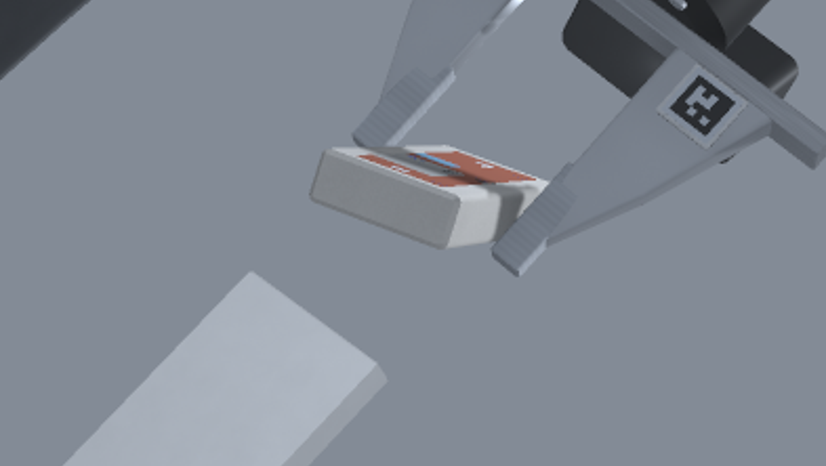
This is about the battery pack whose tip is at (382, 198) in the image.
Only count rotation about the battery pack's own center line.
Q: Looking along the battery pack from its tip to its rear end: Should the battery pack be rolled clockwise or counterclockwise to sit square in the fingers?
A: Clockwise
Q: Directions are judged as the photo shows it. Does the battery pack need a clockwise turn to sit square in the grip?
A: Yes
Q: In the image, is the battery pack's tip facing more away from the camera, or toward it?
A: Toward
